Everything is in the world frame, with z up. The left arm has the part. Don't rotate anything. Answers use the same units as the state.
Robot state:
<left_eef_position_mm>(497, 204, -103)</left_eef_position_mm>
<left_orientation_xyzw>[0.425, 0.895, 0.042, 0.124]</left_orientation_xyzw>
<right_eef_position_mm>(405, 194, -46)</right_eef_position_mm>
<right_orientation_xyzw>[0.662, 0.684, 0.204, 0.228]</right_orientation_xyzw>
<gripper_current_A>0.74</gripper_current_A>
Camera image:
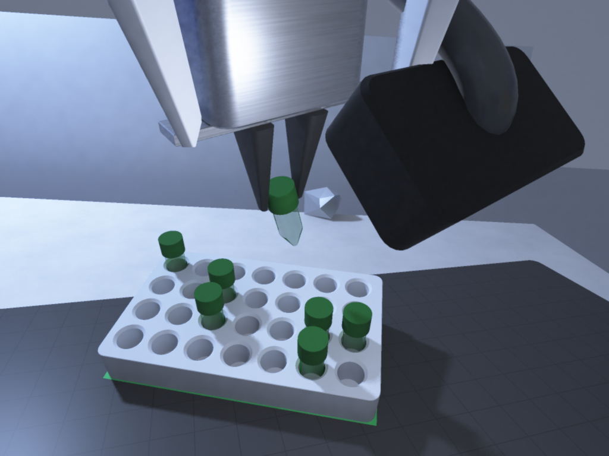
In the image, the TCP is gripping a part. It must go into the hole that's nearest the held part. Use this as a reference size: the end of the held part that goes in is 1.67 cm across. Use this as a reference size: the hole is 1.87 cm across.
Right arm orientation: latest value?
[0.662, 0.684, 0.204, 0.228]

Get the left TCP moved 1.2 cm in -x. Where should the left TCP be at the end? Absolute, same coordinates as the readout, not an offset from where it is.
(485, 204, -103)
